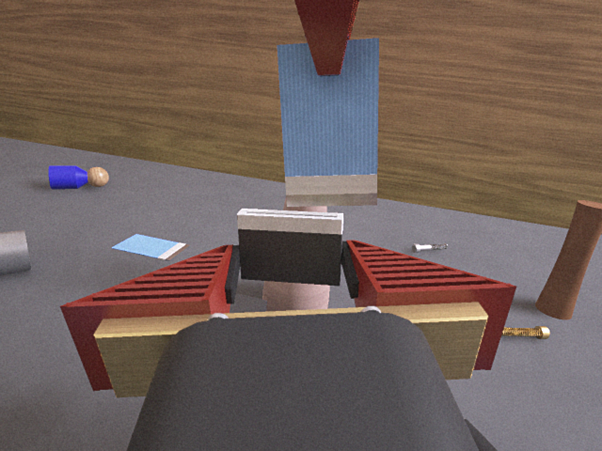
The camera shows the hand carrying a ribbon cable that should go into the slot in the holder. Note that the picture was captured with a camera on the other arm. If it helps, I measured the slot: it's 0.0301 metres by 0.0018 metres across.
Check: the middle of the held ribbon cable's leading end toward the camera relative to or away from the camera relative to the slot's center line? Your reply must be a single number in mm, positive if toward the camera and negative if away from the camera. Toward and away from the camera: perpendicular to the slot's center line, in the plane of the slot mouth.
-1.6

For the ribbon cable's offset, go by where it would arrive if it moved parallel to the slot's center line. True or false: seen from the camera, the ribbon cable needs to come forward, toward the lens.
True

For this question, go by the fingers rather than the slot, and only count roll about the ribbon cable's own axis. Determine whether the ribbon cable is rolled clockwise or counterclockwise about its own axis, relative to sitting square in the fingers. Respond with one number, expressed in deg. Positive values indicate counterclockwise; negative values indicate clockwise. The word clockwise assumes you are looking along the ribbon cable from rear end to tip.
0

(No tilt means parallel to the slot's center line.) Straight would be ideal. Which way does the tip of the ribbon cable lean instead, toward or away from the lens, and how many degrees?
Toward the lens, 3°

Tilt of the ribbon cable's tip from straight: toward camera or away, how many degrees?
Toward, 3°
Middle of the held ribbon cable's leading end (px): (331, 205)
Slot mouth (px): (290, 213)
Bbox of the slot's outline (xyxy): [244, 210, 336, 217]
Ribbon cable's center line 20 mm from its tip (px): (329, 143)
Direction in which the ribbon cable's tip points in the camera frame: [0.05, 0.95, 0.31]
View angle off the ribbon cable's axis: 75 deg
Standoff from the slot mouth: 2.5 mm
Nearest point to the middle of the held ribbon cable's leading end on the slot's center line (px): (290, 206)
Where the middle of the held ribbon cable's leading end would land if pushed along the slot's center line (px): (331, 212)
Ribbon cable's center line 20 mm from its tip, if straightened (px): (333, 143)
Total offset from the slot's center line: 13.4 mm
